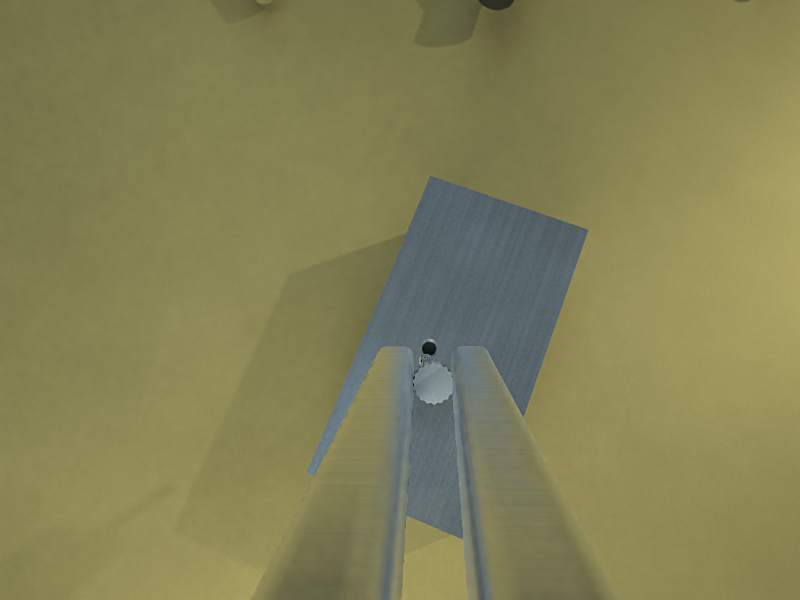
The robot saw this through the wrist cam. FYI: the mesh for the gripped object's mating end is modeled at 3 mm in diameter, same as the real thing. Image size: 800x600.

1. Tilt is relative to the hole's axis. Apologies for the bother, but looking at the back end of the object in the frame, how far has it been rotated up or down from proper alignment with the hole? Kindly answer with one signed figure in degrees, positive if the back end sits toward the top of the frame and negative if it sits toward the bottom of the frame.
-17.3°

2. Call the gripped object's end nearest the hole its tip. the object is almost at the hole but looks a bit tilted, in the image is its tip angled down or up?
its tip is angled up.

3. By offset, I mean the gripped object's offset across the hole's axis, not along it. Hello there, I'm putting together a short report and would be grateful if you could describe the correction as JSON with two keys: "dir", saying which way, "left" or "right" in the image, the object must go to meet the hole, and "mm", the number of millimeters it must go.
{"dir": "right", "mm": 0.6}

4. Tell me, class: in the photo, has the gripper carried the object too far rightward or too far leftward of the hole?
It has carried it too far leftward.

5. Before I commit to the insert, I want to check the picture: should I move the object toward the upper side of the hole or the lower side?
Move it toward the upper side in the picture.

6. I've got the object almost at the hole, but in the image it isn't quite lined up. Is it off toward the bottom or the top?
bottom

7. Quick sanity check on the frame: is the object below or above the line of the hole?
Below

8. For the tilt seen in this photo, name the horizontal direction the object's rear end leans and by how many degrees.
Right, 3.5°
